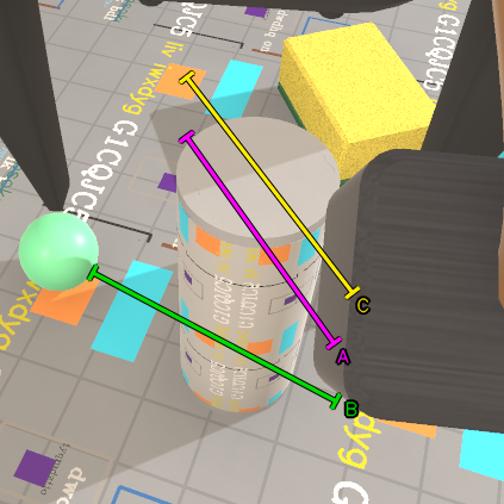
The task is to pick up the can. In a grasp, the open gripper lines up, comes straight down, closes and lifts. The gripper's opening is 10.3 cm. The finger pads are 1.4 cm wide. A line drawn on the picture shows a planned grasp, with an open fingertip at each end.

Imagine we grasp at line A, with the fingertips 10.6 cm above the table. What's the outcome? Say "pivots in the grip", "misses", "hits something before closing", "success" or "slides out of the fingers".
success
